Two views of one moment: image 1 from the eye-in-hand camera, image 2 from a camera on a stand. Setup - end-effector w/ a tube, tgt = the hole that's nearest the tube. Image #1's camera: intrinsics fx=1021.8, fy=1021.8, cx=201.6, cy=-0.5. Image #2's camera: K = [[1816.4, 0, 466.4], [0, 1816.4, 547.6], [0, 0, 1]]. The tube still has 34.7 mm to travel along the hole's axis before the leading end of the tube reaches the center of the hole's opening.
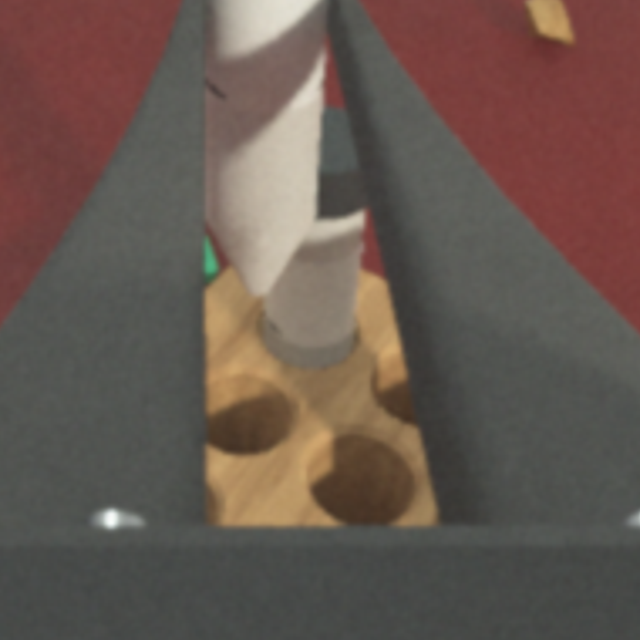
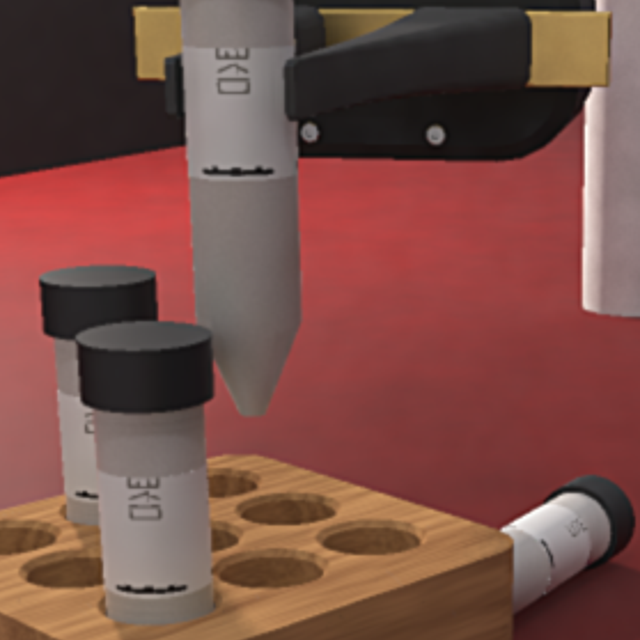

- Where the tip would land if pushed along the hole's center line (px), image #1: (253, 405)
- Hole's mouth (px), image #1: (242, 408)
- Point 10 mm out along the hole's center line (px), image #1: (242, 375)
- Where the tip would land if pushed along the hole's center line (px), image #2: (259, 568)
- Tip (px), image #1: (256, 286)
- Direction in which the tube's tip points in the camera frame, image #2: [0.00, 0.94, 0.33]
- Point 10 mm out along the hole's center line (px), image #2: (269, 524)
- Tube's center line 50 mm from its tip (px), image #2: (243, 172)
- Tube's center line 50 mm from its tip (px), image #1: (263, 80)
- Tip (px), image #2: (252, 413)
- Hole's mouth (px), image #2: (271, 567)
